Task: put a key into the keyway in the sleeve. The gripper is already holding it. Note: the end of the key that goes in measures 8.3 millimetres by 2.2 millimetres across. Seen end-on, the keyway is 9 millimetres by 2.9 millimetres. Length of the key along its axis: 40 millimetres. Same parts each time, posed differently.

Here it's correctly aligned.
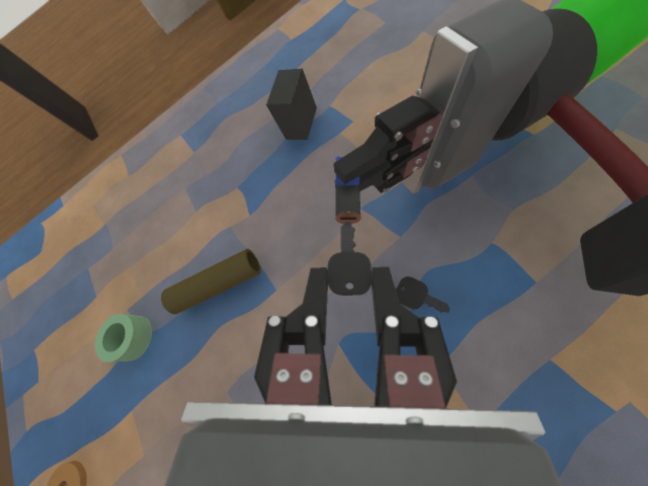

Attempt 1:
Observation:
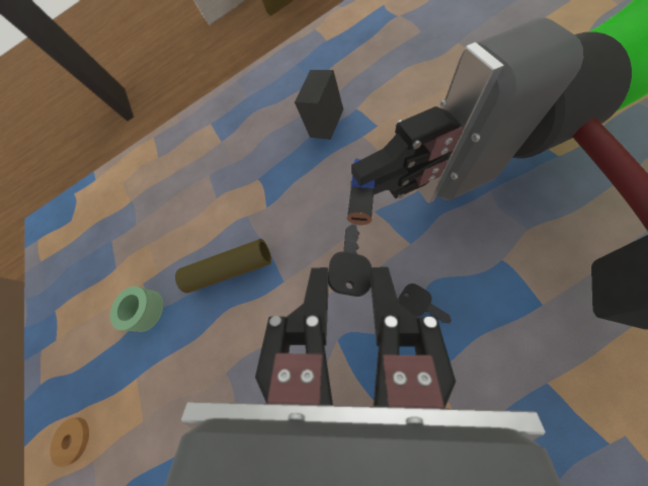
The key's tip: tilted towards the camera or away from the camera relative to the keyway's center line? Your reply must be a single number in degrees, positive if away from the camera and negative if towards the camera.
5
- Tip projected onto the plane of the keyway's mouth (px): (354, 216)

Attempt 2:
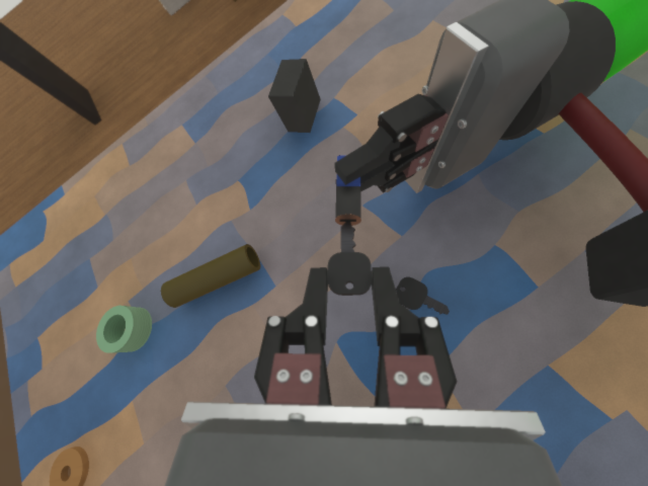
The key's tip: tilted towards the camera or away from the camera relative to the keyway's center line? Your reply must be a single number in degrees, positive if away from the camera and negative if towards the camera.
2
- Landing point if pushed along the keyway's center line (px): (348, 222)

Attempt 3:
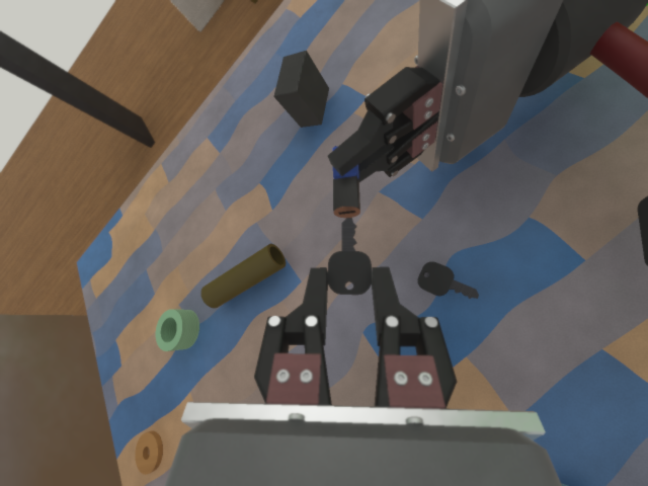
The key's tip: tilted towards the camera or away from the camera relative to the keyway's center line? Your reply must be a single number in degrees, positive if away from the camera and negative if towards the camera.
-5
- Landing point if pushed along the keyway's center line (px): (349, 213)
